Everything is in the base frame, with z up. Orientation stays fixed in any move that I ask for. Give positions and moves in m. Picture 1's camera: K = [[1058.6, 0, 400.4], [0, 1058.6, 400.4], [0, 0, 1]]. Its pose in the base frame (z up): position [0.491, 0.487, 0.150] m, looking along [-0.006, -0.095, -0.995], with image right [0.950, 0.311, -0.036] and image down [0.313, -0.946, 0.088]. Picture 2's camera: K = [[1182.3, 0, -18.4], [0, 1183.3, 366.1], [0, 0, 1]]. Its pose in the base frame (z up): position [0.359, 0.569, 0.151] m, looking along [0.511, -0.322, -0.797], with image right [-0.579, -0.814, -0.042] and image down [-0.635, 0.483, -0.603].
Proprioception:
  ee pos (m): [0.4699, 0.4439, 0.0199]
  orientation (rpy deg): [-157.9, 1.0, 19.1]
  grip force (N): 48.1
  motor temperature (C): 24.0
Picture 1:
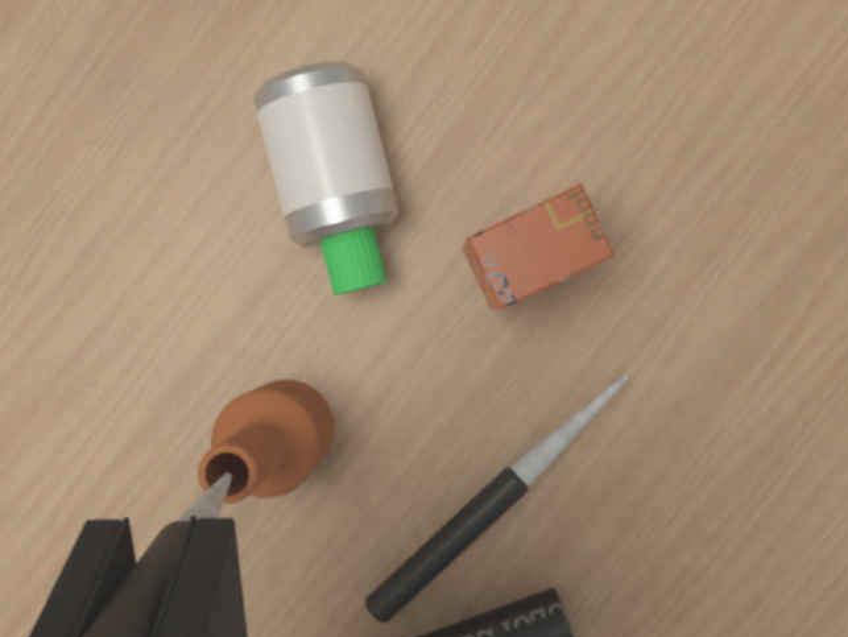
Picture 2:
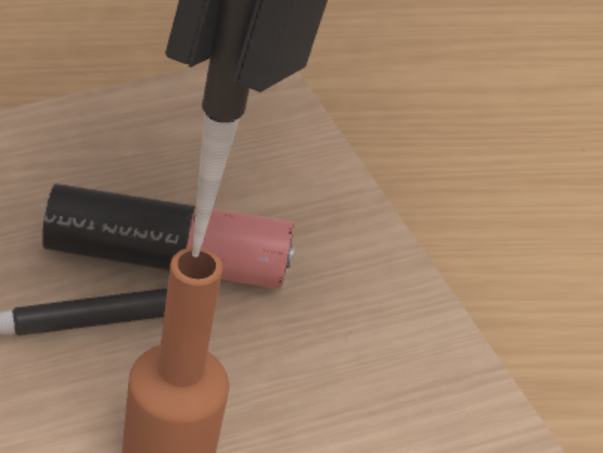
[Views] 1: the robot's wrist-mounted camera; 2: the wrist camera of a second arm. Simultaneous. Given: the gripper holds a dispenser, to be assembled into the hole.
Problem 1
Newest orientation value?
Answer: [-157.9, 1.0, 19.1]
